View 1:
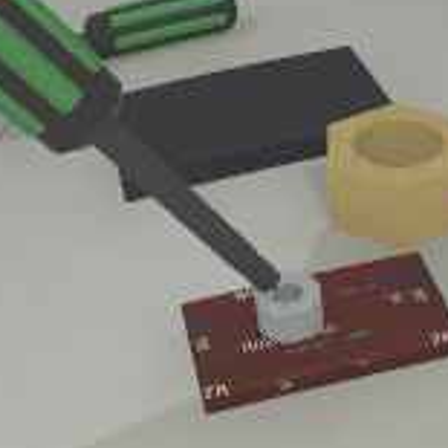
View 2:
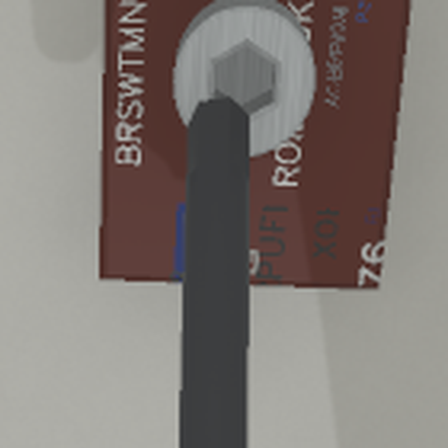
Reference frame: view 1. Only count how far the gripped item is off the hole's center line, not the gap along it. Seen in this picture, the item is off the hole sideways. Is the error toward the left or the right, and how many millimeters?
Toward the left, 4 mm
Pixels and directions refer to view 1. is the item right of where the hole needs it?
no
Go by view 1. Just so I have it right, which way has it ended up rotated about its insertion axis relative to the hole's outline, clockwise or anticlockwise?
Clockwise
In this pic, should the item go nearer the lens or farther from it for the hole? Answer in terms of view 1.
Nearer
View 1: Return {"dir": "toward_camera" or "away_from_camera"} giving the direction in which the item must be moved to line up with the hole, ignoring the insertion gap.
{"dir": "toward_camera"}
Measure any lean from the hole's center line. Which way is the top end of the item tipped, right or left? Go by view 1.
It's tipped left.
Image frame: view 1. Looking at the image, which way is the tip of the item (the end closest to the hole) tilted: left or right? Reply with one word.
right
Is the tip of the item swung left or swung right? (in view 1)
It's swung right.
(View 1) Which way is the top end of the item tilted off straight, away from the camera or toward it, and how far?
Toward the camera, 6 degrees
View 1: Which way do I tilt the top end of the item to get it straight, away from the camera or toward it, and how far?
Away from the camera, 6 degrees
